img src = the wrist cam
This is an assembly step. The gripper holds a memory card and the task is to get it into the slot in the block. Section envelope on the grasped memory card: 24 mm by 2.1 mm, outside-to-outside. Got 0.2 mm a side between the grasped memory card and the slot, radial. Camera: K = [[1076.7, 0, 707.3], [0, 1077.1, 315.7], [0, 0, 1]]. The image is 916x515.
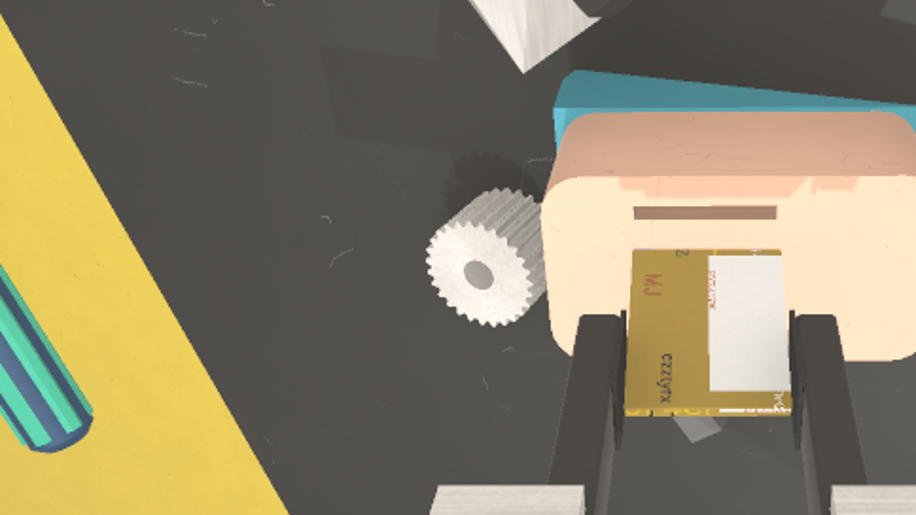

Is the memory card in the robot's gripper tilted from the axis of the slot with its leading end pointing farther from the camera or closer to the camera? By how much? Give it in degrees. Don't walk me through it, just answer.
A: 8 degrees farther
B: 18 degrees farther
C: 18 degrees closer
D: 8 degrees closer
C
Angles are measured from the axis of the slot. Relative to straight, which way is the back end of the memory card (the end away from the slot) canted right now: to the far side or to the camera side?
Far side
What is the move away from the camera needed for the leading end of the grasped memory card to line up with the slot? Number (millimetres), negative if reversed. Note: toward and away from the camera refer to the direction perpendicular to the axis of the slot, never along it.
-1.8
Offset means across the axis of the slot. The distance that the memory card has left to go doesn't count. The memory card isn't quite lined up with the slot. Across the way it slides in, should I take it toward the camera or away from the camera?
toward
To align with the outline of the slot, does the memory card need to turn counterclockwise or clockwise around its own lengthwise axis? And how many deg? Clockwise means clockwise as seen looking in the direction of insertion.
0 degrees
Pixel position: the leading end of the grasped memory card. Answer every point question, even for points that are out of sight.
(706, 252)
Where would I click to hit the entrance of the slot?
(705, 212)
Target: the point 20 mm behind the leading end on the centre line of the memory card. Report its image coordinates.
(707, 347)
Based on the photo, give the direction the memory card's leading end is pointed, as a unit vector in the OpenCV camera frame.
[-0.01, -0.75, 0.66]
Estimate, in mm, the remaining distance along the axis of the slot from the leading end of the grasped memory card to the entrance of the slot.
11.0 mm
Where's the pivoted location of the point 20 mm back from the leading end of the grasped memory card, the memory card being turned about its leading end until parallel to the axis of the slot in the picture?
(706, 317)
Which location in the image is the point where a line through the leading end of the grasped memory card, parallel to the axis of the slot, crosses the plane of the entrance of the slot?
(706, 222)
